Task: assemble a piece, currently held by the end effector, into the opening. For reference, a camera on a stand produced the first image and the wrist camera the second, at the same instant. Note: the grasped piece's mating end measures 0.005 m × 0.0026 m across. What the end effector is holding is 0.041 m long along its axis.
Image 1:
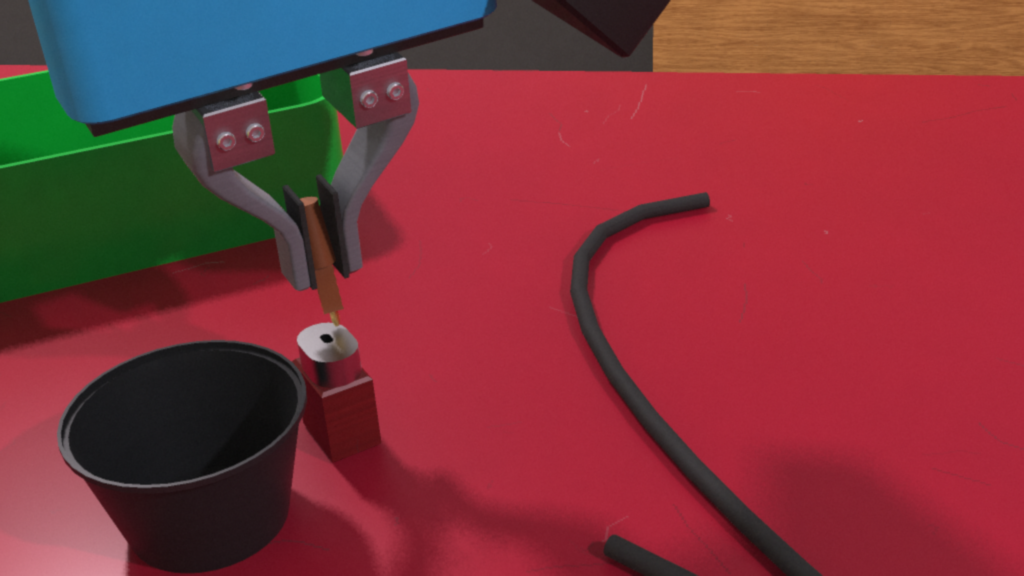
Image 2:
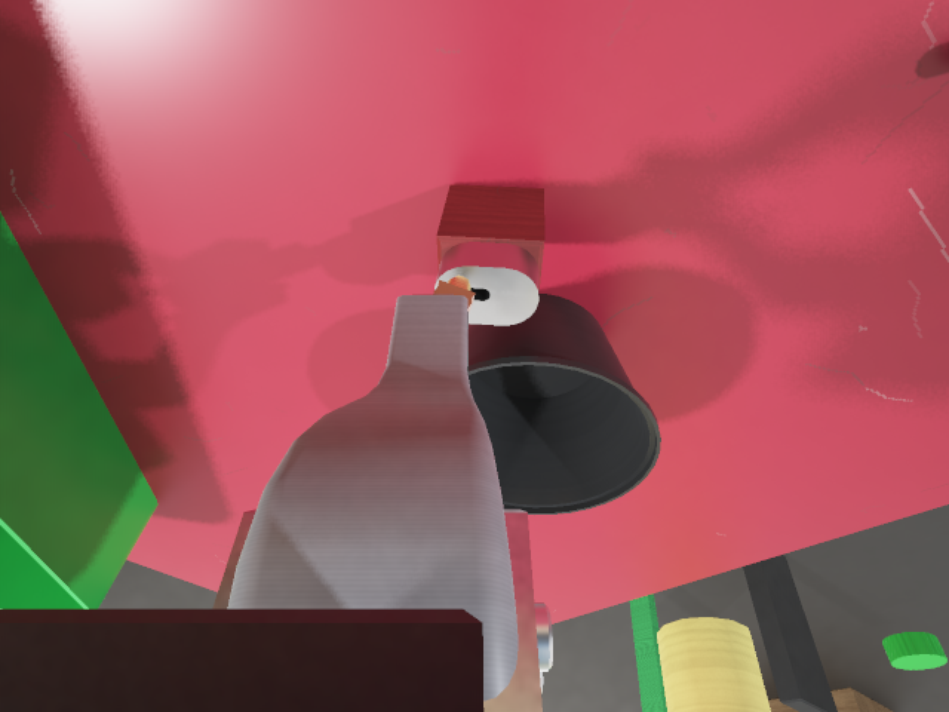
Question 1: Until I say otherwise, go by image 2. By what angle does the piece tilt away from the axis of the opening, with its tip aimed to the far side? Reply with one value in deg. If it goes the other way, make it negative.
-4
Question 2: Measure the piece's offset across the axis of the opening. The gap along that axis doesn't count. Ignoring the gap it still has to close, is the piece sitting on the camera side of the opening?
Yes
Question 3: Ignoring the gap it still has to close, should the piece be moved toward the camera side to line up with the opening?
No
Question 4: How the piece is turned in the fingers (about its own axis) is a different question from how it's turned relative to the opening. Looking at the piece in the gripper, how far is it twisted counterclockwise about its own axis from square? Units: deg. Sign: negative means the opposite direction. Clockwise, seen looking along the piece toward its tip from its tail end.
-14
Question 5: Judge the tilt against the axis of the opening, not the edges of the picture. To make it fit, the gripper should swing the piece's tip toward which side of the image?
Left
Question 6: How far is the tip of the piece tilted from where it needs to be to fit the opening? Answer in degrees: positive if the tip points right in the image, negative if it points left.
+9°
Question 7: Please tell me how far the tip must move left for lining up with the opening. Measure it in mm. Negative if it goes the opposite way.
-4
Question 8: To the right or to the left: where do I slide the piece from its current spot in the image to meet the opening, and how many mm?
To the right, 4 mm
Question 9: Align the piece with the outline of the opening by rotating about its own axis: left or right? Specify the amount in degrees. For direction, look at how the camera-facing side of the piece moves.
14° left
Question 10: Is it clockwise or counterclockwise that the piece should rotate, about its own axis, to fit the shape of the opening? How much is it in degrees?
14° counterclockwise
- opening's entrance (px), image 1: [326, 338]
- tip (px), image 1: [336, 324]
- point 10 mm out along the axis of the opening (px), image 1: [322, 310]
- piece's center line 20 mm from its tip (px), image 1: [321, 265]
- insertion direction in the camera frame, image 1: [0.06, 0.86, 0.51]
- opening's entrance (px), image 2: [477, 294]
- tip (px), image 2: [462, 279]
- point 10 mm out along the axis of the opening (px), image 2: [472, 324]
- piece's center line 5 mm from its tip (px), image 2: [455, 294]
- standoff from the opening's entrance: 2 mm
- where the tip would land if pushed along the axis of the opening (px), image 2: [463, 274]
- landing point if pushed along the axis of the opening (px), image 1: [337, 328]
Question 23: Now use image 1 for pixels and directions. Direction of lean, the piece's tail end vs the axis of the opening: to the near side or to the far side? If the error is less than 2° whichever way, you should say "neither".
far side
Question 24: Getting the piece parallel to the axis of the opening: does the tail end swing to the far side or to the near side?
near side
